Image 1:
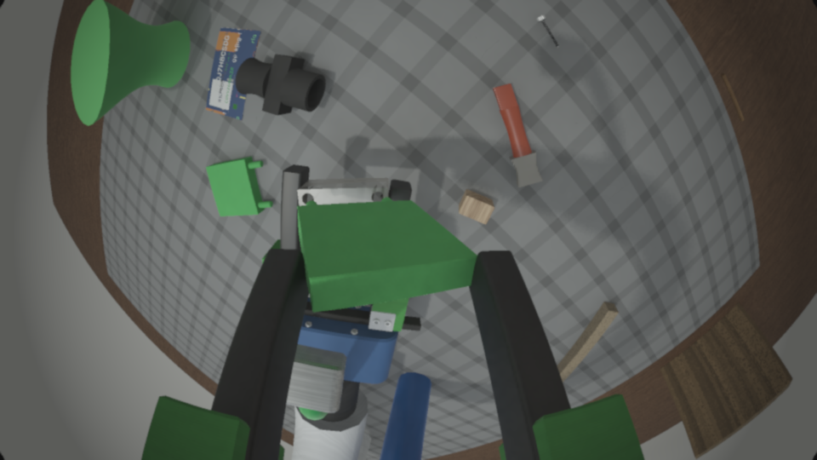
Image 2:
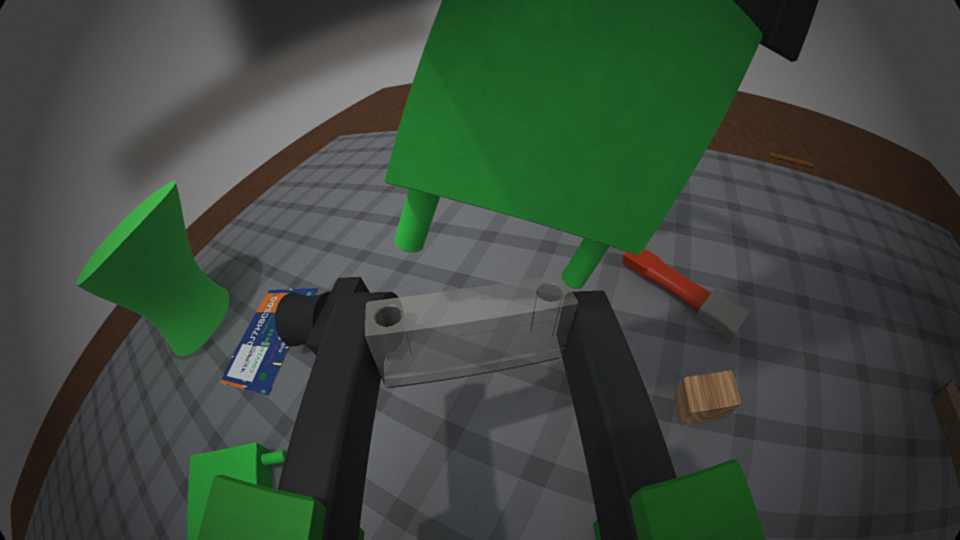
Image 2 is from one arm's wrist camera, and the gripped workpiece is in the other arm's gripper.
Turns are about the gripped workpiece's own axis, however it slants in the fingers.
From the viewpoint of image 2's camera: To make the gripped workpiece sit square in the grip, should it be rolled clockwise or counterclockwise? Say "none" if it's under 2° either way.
Counterclockwise

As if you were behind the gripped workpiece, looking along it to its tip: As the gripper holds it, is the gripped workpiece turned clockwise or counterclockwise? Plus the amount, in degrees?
Clockwise, 4°

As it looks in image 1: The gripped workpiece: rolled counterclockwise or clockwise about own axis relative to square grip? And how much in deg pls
Clockwise, 4°

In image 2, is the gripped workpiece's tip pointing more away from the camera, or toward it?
Away

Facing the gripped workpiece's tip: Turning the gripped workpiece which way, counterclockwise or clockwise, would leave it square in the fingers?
Clockwise
